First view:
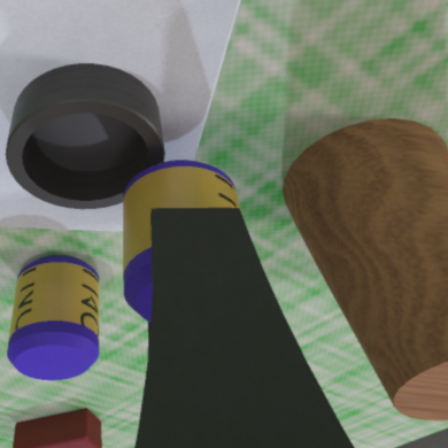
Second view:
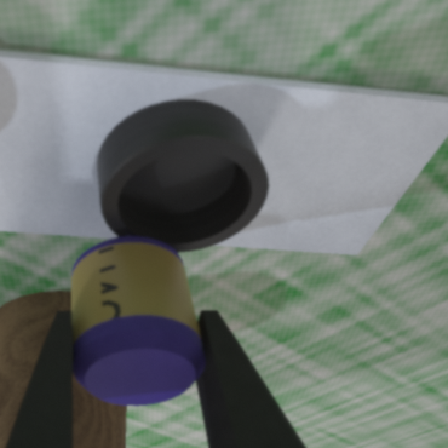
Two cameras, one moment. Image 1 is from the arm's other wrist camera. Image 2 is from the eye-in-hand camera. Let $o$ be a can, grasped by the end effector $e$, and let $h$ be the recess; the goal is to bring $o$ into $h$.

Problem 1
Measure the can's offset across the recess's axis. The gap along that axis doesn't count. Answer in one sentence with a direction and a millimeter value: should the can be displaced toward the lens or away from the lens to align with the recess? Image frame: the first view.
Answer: It should be displaced 10 mm toward the lens.
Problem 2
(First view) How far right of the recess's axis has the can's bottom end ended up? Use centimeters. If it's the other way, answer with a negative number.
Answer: 1.8
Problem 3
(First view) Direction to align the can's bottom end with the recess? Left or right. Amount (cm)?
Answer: Left, 1.8 cm
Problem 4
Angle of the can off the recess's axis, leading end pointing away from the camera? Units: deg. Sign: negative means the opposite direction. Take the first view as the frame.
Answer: -1
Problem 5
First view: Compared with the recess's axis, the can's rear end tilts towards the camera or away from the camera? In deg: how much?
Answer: Away, 1 degree
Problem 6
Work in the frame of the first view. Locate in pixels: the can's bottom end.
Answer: (178, 190)
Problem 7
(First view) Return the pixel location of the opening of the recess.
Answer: (86, 160)
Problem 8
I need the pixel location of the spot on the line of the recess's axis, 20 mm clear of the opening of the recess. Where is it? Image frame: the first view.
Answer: (83, 255)
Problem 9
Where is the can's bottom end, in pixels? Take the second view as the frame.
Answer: (126, 266)
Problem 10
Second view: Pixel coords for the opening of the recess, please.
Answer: (184, 201)
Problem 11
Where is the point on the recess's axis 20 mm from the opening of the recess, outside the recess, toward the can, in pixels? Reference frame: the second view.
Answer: (210, 299)
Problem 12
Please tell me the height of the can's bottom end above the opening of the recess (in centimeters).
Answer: 0.1 cm
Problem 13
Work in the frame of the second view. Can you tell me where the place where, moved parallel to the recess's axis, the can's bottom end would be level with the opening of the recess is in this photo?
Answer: (126, 264)
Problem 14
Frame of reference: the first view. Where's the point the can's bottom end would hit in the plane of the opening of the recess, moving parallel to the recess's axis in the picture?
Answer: (178, 188)
